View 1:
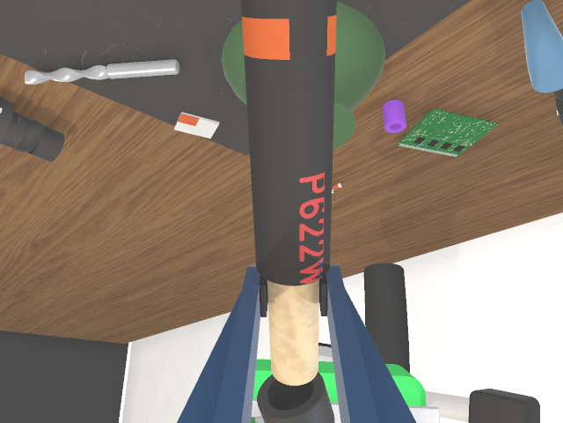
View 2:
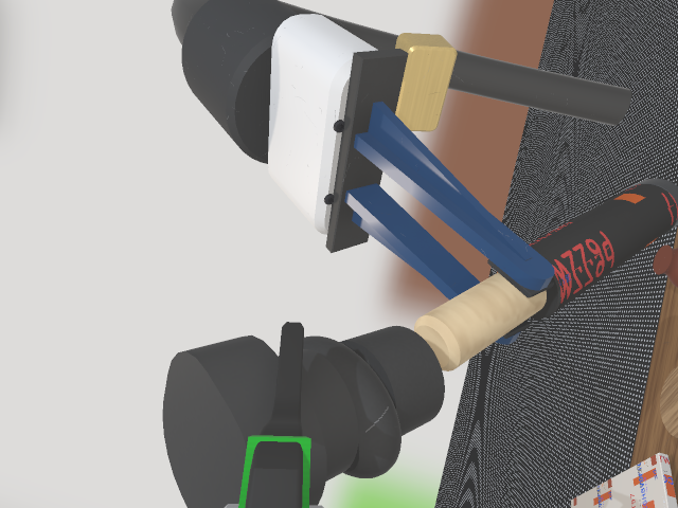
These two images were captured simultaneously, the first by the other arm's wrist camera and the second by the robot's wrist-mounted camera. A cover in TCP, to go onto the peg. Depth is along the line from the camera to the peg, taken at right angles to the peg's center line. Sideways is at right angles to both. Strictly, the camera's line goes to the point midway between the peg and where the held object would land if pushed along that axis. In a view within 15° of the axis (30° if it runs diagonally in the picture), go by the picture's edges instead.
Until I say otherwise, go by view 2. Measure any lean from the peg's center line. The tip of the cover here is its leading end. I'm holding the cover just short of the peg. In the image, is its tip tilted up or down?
Down
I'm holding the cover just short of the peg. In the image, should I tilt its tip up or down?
Up
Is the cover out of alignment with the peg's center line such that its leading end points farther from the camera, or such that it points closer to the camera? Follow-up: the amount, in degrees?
12° farther
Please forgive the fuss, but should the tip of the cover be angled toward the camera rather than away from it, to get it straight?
Yes
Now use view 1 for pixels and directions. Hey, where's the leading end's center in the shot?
(290, 390)
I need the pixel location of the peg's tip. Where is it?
(294, 371)
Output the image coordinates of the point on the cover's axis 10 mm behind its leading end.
(297, 410)
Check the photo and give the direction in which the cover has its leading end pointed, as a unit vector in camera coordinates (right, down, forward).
[-0.26, -0.88, -0.40]
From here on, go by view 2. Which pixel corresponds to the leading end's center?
(405, 374)
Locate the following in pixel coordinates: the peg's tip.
(431, 346)
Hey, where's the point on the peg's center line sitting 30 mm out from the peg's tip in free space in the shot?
(345, 400)
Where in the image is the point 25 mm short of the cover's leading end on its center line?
(331, 404)
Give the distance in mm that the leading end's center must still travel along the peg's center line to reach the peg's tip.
11 mm
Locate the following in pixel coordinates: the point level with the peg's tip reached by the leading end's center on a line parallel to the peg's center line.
(434, 355)
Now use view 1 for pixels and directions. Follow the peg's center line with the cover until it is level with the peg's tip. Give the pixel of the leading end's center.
(289, 367)
